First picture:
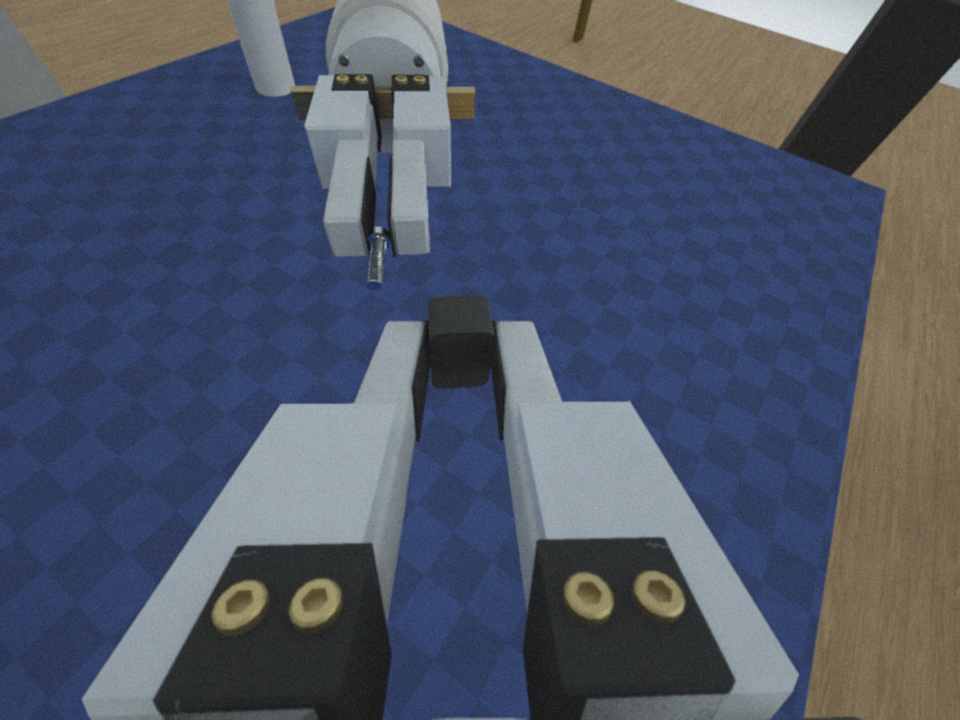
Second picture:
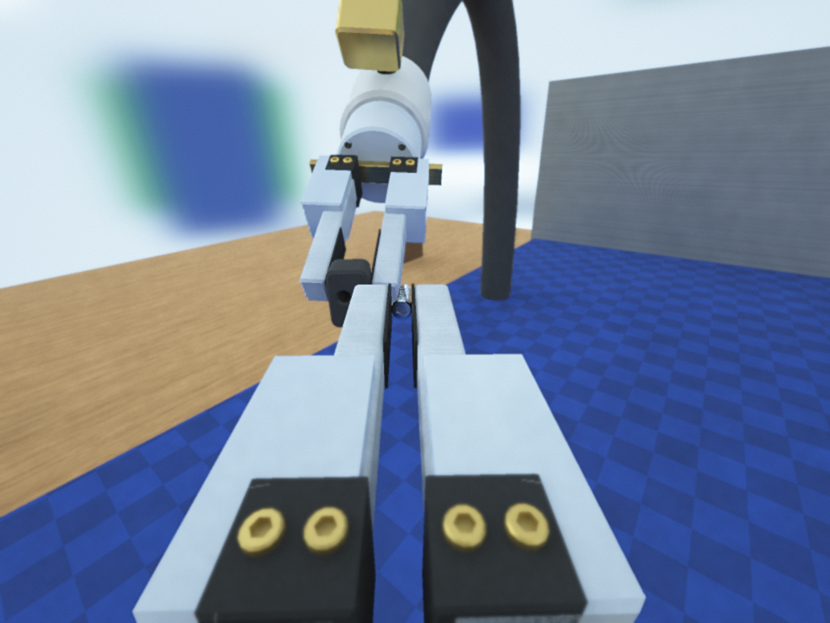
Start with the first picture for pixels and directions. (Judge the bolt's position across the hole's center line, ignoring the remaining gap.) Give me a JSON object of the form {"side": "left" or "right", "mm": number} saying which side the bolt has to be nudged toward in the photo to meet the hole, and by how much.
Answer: {"side": "right", "mm": 28.8}
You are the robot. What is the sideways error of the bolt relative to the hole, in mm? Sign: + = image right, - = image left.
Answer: -28.8 mm
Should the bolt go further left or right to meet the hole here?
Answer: right
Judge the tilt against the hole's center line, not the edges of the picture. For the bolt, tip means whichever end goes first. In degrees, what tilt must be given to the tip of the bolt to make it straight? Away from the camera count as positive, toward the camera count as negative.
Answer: -6°
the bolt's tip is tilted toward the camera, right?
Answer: no
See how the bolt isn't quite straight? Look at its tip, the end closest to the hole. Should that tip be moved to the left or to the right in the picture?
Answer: Right
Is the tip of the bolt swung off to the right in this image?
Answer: No.
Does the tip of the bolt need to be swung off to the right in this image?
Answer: Yes.
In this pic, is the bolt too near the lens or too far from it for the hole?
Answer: Too near
